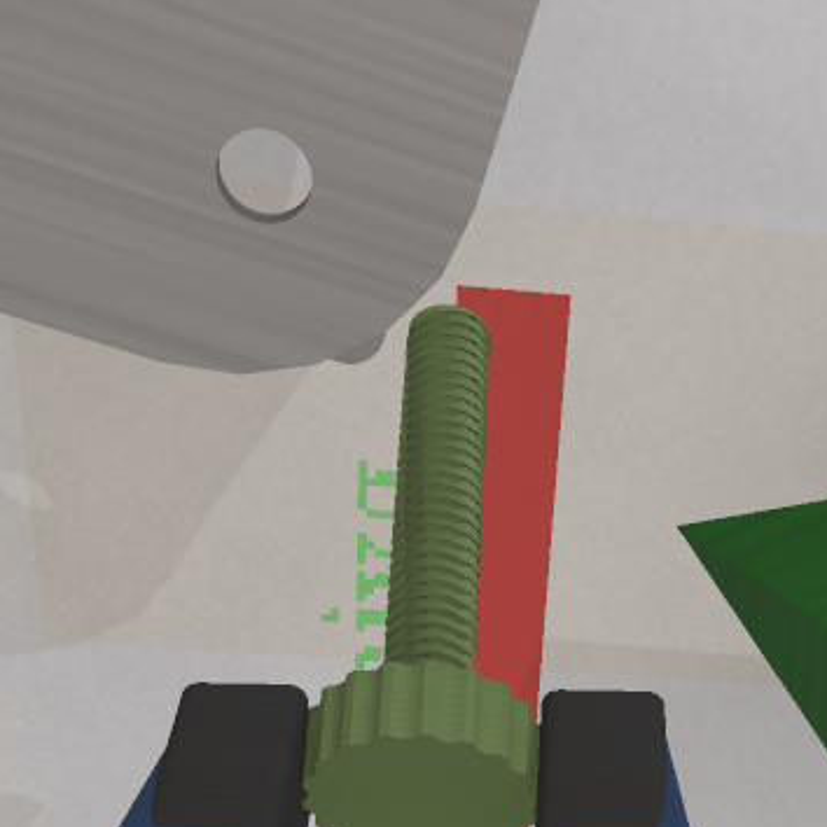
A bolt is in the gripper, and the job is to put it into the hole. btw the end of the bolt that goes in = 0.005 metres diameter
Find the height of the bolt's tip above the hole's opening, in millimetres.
13.1 mm
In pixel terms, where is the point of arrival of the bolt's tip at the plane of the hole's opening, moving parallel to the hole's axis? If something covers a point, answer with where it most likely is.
(454, 250)
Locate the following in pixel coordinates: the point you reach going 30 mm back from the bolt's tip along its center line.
(424, 749)
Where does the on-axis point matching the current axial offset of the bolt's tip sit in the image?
(241, 255)
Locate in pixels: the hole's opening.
(264, 176)
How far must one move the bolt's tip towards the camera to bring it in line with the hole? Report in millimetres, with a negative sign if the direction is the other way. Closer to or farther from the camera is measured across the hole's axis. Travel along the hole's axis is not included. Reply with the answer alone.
1.8
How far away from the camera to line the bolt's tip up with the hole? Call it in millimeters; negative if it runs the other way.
-1.8
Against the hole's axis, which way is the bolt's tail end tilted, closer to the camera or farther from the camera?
farther
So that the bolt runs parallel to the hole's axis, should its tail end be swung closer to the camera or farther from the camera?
closer
